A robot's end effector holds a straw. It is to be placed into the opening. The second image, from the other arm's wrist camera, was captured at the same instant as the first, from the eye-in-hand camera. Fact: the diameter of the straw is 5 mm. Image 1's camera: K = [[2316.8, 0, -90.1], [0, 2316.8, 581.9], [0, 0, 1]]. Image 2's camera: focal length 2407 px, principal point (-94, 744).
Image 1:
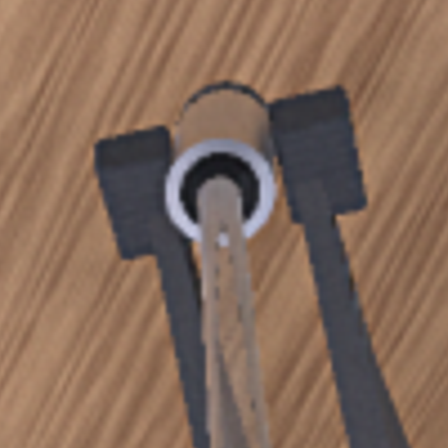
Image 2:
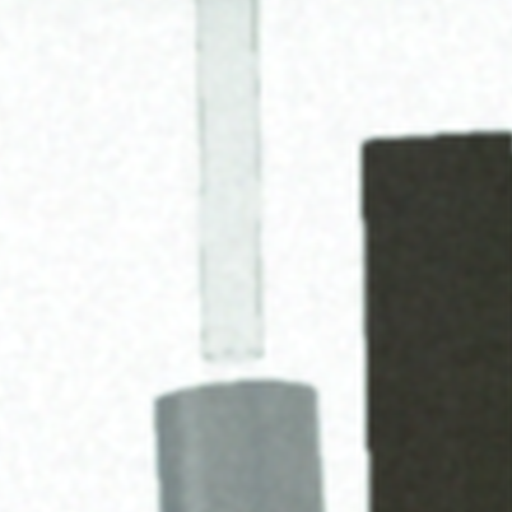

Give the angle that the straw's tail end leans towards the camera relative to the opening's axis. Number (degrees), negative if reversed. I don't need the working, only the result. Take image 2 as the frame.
1

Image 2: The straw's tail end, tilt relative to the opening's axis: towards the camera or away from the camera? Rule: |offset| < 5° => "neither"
neither

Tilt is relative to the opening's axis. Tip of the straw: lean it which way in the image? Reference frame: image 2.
Right

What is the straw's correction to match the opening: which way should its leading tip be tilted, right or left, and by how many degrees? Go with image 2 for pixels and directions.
Right, 2 degrees
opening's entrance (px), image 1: (220, 192)
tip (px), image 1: (219, 198)
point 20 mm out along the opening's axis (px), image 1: (216, 232)
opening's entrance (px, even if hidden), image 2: (235, 396)
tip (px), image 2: (232, 358)
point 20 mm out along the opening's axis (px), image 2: (221, 142)
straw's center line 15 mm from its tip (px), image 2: (229, 165)
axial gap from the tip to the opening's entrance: 3 mm
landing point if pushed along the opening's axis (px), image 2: (234, 396)
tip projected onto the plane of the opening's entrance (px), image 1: (219, 192)
